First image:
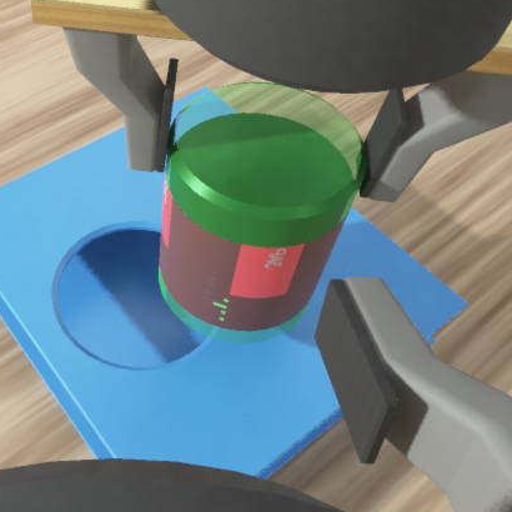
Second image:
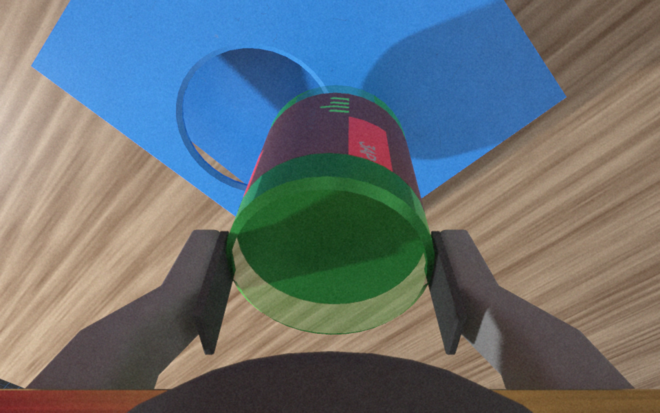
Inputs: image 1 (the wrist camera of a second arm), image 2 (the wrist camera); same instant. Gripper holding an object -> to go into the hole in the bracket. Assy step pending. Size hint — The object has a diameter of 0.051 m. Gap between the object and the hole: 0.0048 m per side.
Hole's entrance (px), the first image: (139, 289)
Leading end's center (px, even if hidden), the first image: (233, 279)
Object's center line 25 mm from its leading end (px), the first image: (244, 233)
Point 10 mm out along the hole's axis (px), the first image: (140, 274)
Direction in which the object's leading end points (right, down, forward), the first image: [0.02, 0.61, 0.79]
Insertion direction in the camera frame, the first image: [-0.01, 0.59, 0.81]
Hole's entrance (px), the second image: (257, 126)
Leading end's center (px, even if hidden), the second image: (336, 151)
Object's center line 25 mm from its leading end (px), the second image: (334, 187)
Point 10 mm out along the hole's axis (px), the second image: (253, 138)
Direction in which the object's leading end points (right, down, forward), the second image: [0.04, -0.56, 0.82]
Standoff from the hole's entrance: 17.2 mm
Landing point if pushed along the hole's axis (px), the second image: (336, 131)
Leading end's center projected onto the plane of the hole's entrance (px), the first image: (225, 305)
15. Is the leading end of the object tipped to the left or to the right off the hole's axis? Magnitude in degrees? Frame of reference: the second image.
1.9° right
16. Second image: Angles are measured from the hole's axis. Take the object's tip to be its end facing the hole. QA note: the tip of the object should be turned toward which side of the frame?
Left
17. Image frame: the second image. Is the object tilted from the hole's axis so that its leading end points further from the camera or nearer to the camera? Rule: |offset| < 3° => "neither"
neither
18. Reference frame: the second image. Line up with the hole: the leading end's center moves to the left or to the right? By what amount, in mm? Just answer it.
31.5 mm left
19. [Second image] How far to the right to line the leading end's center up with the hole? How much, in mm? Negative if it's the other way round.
-31.5
